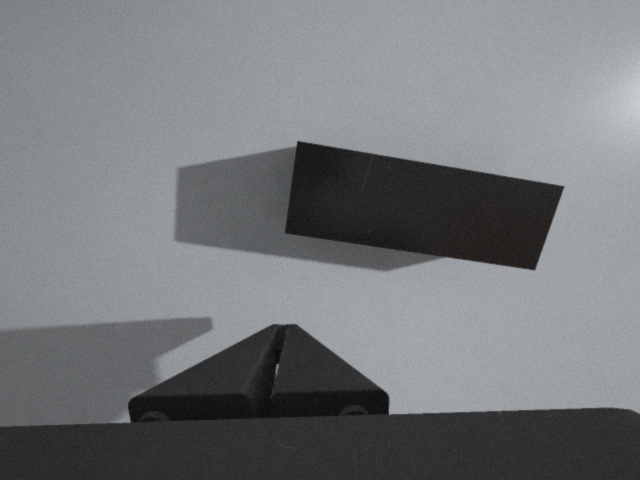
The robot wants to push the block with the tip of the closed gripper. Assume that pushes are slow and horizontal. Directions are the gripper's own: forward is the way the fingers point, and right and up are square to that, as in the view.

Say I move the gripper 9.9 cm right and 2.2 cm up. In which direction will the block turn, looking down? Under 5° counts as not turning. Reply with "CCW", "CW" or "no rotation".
no rotation
